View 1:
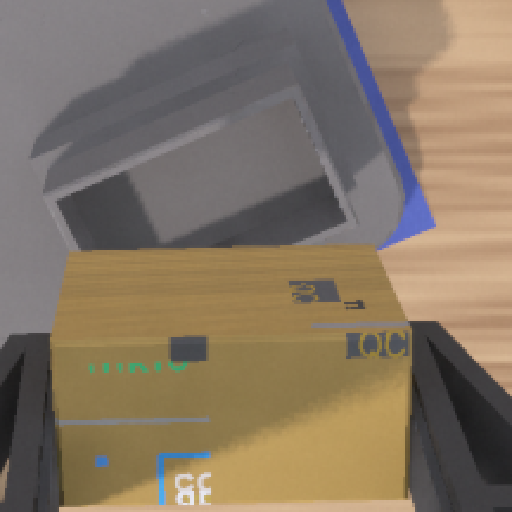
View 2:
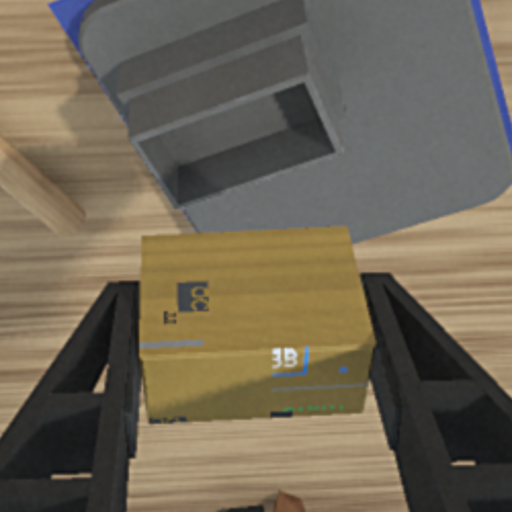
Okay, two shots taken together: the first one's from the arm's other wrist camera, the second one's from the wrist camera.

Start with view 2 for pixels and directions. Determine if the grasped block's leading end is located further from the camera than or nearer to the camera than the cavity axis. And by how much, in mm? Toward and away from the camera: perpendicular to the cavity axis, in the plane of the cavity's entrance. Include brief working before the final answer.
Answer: View 2: leading end at (243, 264), cavity at (237, 147)
View 1: leading end at (221, 318), cavity at (201, 211)
Let g be the gap along the axis, d the offset away from view 2's camera, and s the offset to the right in view 2
s ≈ -0.5 mm
In view 2 it looks 18.4 mm out along the axis: 0.65 g + 0.76 d = 18.4
In view 1 it looks 11.4 mm out along the axis: 0.33 g - 0.94 d - 0.05 s = 11.4
Solving: g = 30.1 mm, d = -1.5 mm
=> 1.5 mm nearer

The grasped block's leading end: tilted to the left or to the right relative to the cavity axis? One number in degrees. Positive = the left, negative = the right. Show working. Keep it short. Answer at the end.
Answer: Leading end at (243, 264)
20 mm back along its center line: (255, 374)
If it were straight, that would be at (252, 374)
The difference has a component of 3.2 px to the right
At about 7.22 px/mm, that's 3.2 / 7.22 = 0.4 mm
Its rear end leans asin(0.4 / 20) = 1° that way, so its leading end points to the left
=> 1

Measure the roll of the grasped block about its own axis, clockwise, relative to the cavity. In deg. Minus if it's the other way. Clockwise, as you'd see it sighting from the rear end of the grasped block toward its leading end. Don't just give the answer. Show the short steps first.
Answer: Across its leading end, its midline runs from (148, 269) to (339, 259)
Matched to the cavity, that would run from (157, 292) to (334, 235)
So it's rolled about 23° clockwise
=> 23
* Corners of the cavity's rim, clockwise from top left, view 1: (55, 200), (293, 97), (347, 221), (114, 319)
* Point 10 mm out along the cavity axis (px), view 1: (205, 238)
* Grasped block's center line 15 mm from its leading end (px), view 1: (228, 385)
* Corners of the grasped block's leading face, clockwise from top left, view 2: (144, 235), (343, 226), (335, 291), (151, 300)
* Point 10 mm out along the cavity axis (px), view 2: (240, 184)
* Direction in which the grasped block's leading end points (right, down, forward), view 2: [-0.04, -0.64, 0.76]
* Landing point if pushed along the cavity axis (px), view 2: (234, 141)
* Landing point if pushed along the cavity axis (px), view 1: (207, 222)

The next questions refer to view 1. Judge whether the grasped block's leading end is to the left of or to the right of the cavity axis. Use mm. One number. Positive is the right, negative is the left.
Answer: 0.4

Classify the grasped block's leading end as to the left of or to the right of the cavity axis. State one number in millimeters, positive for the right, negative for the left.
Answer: 0.4
